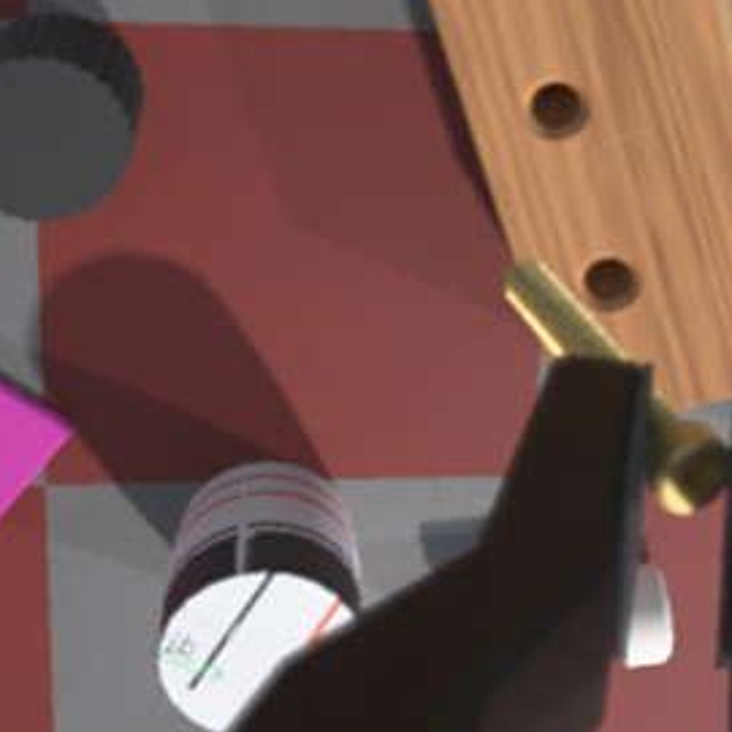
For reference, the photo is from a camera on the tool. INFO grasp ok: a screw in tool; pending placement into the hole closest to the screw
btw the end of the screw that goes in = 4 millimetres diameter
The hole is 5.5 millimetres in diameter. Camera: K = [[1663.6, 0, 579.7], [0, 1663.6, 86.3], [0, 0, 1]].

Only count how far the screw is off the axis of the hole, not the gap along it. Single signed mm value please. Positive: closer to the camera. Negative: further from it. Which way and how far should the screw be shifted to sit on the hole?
1.4
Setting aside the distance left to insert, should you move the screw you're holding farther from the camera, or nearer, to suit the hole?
Nearer
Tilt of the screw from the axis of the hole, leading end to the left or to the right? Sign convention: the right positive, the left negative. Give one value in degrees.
-22.7
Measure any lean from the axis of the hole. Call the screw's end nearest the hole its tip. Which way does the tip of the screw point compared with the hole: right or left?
Left
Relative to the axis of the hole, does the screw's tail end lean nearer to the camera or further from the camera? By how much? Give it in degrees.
2.3° further
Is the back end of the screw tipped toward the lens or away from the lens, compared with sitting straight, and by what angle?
Away from the lens, 2.3°
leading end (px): (524, 278)
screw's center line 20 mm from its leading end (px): (629, 399)
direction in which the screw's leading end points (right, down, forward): [-0.43, -0.37, 0.83]
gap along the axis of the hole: 33.2 mm
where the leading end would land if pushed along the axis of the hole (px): (520, 123)
